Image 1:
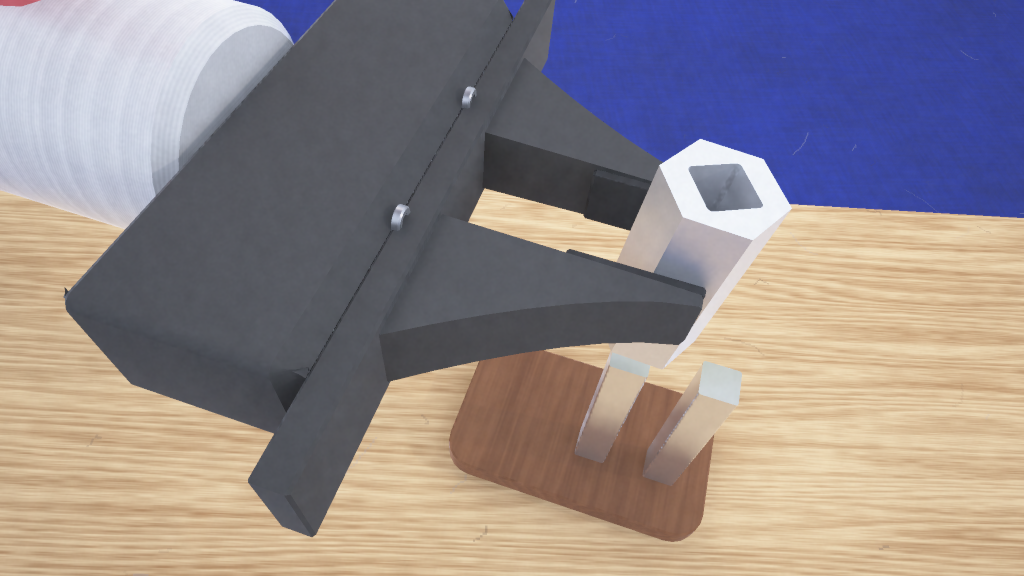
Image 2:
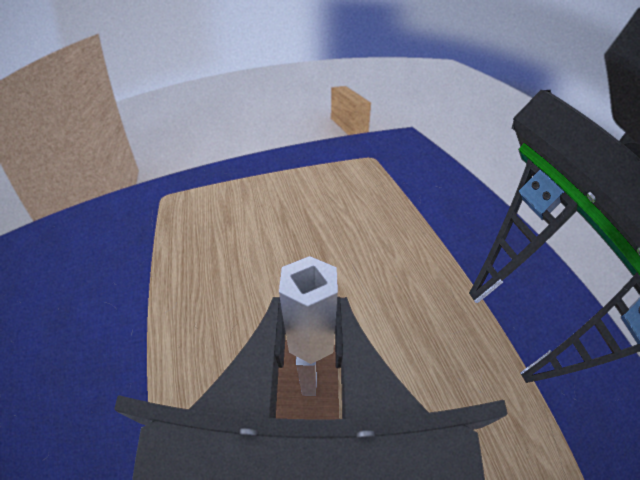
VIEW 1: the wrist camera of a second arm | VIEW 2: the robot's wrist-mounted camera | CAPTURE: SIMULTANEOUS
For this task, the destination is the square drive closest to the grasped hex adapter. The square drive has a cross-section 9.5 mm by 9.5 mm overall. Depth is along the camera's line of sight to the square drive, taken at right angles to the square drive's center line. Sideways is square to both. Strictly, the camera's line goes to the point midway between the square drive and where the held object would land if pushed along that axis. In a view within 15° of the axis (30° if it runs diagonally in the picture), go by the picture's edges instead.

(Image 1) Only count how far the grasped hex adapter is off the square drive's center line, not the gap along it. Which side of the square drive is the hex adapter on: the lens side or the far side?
the lens side

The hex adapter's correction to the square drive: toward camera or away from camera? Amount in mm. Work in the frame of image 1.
Away from camera, 3.2 mm.

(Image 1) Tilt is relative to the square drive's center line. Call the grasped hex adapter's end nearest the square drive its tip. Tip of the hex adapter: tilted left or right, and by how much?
Left by 3.6°

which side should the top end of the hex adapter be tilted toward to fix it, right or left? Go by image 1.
left

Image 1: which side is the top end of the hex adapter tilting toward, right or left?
right

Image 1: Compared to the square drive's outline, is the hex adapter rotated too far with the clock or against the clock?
against
